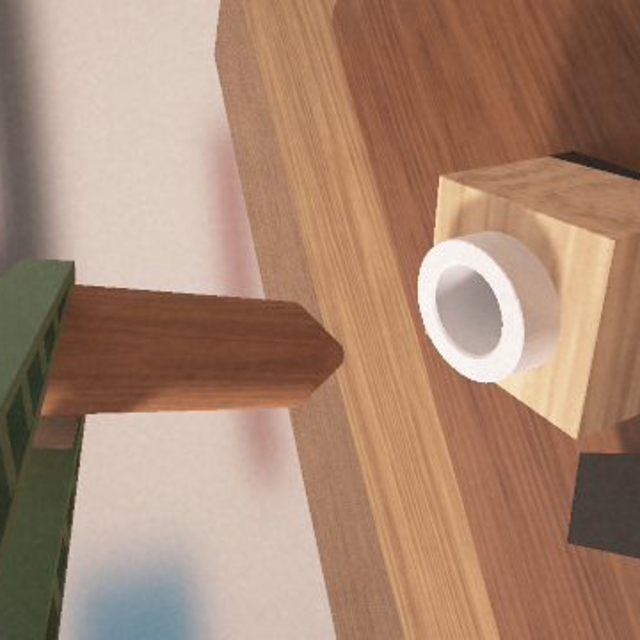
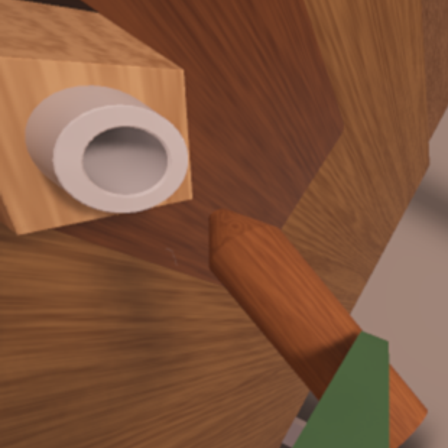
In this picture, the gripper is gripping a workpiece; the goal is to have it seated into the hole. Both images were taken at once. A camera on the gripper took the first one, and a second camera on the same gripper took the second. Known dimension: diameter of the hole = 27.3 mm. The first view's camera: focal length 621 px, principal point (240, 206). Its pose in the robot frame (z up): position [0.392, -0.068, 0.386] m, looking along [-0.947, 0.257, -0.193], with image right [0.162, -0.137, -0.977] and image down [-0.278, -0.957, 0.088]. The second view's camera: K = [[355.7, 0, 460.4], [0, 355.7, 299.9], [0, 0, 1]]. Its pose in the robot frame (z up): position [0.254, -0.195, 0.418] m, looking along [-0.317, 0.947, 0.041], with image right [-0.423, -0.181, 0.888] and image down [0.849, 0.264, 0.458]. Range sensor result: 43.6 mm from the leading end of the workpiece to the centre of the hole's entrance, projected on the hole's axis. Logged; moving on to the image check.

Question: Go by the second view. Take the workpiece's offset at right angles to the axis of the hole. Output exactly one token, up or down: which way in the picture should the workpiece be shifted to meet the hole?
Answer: down
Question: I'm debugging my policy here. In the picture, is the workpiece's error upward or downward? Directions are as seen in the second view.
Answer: Upward
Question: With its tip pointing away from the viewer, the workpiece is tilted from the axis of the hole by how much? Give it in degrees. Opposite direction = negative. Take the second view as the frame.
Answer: -12
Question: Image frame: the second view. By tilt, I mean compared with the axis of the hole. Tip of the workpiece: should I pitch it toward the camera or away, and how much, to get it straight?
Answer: Away, 12°
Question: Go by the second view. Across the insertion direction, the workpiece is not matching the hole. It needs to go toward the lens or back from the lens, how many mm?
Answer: Back from the lens, 2 mm.
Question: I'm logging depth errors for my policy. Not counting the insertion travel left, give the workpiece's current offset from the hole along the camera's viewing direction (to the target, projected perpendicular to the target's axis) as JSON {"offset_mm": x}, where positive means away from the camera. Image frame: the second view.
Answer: {"offset_mm": -2}
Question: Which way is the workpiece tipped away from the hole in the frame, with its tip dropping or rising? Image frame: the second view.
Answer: rising
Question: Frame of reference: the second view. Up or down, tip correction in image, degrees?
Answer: Down 14°
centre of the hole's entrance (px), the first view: (464, 310)
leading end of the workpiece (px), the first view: (335, 354)
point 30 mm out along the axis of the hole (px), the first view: (380, 333)
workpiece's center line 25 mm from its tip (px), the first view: (259, 352)
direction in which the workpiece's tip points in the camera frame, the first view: [0.85, 0.14, 0.51]
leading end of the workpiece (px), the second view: (218, 215)
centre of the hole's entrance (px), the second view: (130, 163)
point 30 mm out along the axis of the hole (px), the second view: (187, 205)
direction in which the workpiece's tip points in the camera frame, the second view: [-0.63, -0.78, -0.03]
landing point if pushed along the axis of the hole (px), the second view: (133, 153)
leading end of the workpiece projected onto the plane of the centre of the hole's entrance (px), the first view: (459, 319)
